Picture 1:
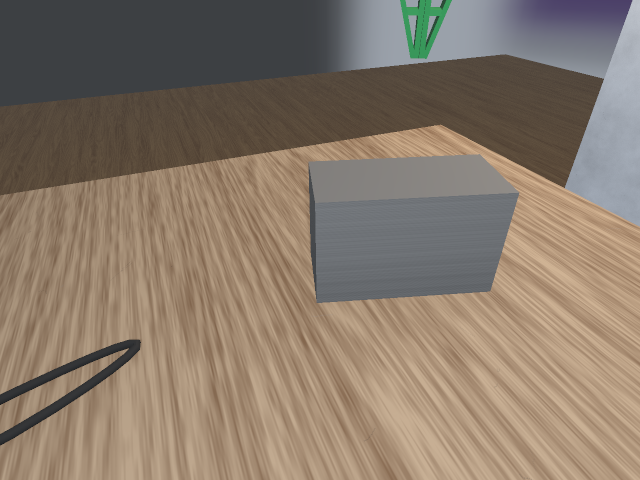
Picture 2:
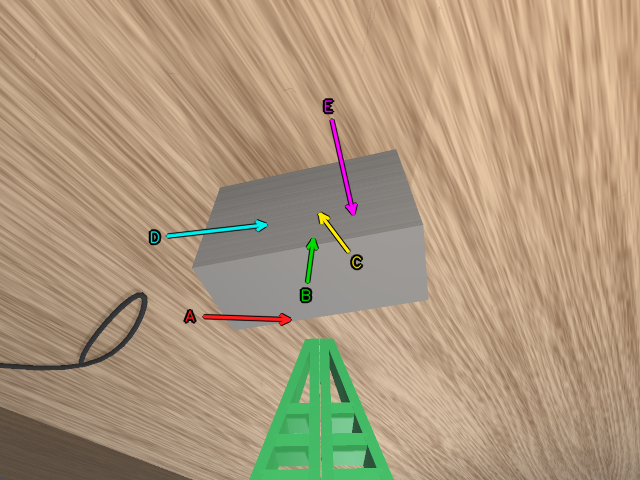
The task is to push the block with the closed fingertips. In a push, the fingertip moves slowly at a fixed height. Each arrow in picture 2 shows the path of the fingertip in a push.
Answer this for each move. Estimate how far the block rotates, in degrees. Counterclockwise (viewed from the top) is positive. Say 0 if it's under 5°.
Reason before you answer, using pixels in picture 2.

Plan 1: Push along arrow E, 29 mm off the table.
Center of mass: [315, 239]
Path: [332, 120] to [353, 213]
Looking along the push, its line passes 25 mm left of the center of mass.
Pushing on the left turns it clockwise.
Answer: -22
